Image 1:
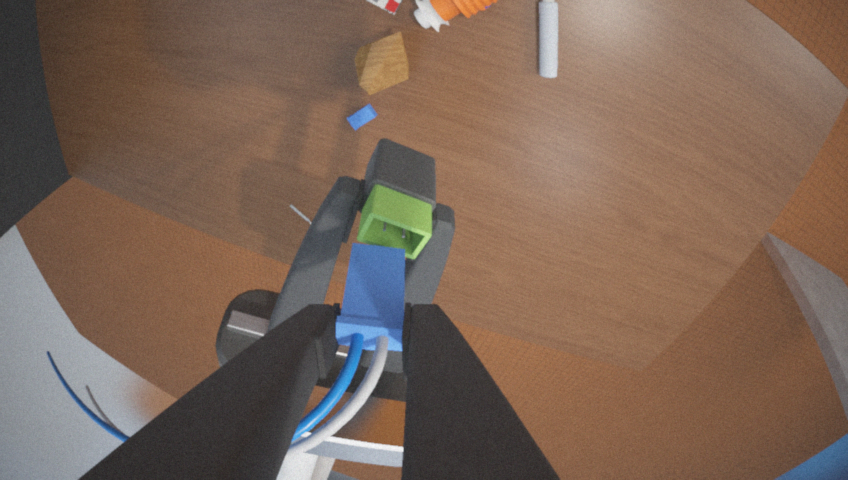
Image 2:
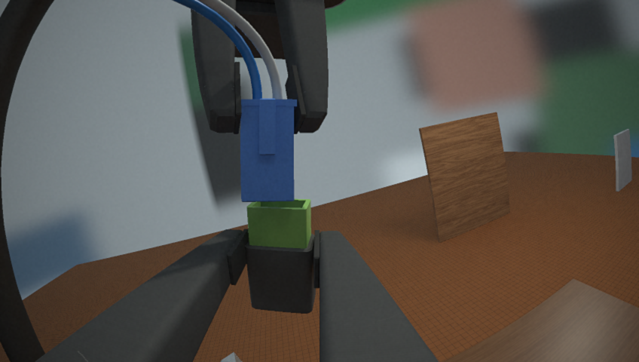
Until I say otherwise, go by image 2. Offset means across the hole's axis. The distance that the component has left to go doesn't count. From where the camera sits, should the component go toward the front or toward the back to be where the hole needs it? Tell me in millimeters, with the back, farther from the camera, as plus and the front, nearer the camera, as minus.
+6 mm

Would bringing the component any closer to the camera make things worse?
Yes

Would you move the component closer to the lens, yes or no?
No

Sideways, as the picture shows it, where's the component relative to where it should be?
Too far left

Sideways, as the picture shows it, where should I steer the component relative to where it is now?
Further right

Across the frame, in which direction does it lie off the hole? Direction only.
left

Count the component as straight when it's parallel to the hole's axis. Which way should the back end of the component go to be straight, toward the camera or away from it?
Toward the camera, by 6°.

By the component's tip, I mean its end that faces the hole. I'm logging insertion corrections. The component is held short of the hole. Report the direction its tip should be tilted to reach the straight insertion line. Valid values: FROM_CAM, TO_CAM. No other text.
FROM_CAM
